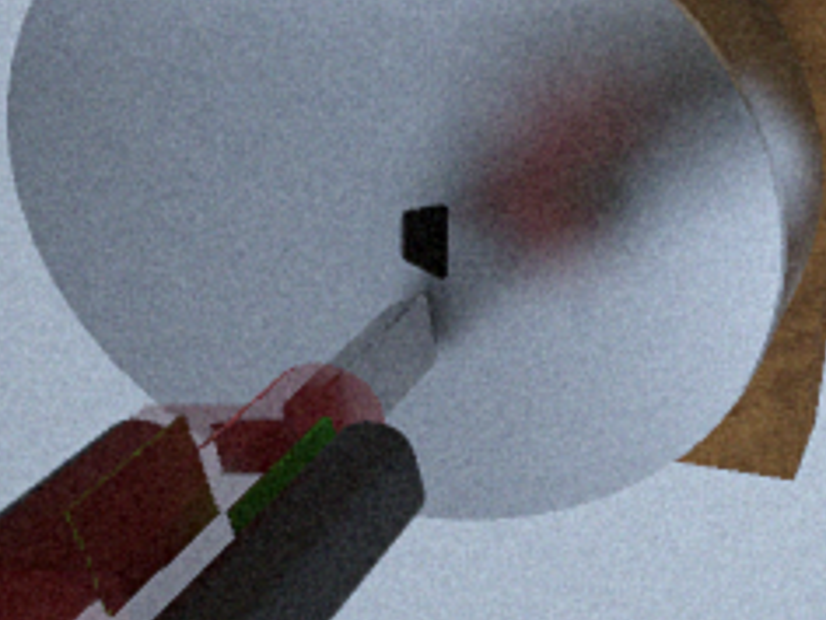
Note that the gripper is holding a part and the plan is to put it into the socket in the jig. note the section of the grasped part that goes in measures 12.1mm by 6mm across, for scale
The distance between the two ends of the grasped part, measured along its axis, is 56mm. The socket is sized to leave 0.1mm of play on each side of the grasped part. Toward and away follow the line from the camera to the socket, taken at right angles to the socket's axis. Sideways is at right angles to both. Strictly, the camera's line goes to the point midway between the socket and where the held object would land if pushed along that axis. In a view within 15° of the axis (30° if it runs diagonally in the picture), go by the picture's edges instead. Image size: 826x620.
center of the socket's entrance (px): (424, 239)
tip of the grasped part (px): (411, 328)
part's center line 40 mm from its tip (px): (196, 541)
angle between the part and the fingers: 3 degrees
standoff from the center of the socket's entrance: 1.6 mm
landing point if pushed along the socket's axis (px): (418, 321)

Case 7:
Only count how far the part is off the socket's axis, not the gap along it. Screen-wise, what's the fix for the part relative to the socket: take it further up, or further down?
Take it further up on the screen.

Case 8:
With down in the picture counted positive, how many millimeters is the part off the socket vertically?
8.2 mm

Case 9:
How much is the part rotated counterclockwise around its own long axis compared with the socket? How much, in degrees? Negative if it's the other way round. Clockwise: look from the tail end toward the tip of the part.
+10

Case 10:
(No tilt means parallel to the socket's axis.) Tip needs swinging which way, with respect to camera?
Toward the camera.

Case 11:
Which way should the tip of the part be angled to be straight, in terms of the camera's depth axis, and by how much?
Toward the camera, 2°

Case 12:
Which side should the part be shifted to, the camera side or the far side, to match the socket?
The camera side, 11.9 mm.

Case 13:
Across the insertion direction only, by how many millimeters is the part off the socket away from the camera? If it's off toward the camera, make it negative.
+11.9 mm
